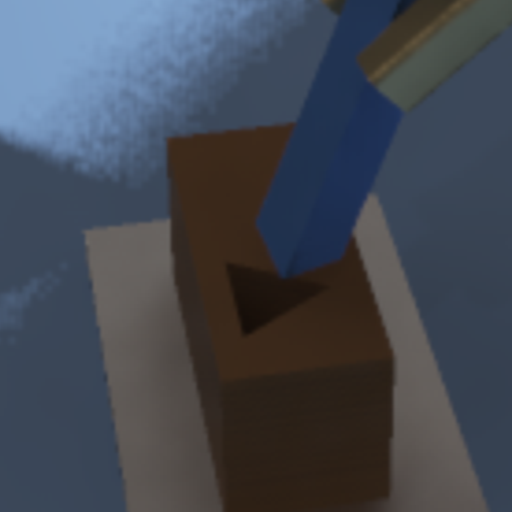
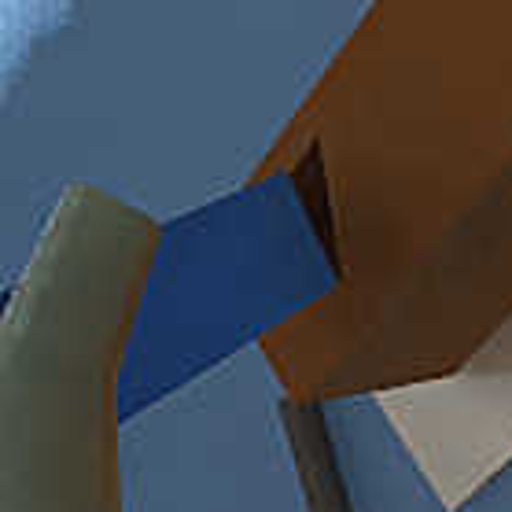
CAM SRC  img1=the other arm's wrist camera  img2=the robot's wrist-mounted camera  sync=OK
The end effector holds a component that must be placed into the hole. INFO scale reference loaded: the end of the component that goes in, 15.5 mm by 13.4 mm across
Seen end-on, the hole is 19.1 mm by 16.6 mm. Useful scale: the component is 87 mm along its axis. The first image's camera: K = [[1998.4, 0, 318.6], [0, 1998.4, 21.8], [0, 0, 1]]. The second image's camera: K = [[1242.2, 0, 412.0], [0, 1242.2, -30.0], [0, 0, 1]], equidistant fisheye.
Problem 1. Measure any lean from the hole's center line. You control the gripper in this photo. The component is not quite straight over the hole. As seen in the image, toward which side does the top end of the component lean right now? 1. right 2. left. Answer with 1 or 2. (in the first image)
1

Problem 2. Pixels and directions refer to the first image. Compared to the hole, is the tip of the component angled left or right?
Left.

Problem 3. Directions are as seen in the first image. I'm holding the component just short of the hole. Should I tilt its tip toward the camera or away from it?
Away from the camera.

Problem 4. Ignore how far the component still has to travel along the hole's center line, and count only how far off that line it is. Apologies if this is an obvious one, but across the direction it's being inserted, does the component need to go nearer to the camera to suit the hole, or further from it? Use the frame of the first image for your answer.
nearer

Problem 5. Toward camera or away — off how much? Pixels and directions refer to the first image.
2 mm away from the camera.

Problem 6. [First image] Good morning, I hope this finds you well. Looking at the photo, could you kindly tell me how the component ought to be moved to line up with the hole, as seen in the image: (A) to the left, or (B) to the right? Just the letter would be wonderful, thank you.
A

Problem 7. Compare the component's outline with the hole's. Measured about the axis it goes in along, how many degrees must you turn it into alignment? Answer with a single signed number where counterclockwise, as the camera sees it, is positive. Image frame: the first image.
-6.2 degrees

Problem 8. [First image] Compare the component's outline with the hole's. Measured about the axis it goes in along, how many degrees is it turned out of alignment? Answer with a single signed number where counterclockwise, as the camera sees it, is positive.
+6.2 degrees

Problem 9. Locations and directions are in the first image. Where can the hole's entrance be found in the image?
(266, 294)

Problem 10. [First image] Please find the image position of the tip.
(293, 253)

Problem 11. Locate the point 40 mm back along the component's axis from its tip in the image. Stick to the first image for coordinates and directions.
(378, 50)

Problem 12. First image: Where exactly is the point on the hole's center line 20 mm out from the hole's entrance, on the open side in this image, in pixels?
(265, 201)

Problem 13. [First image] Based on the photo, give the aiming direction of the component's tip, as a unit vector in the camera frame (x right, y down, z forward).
[-0.34, 0.85, 0.41]

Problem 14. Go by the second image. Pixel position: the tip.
(284, 239)

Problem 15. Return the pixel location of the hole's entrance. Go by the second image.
(301, 216)

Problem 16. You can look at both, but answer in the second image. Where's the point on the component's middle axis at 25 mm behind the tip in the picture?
(170, 299)

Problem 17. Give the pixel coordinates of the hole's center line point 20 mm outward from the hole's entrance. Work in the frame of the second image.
(179, 220)

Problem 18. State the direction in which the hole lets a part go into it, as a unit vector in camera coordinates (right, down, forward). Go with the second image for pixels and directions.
[0.66, 0.11, 0.74]

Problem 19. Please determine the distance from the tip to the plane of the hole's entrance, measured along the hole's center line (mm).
7 mm

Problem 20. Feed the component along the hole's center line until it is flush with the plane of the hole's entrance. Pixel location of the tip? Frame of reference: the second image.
(324, 236)

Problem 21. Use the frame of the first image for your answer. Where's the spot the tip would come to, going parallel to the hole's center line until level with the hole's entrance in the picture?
(293, 285)

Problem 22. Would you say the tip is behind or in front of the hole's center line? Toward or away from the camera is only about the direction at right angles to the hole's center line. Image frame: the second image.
In front

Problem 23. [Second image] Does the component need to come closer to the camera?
No.
